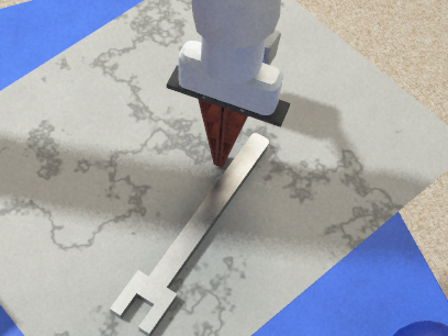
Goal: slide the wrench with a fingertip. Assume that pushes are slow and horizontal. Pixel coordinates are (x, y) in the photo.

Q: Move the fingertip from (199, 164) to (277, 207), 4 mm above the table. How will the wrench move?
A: It slides, and turns clockwise by about 30° (seen from above).
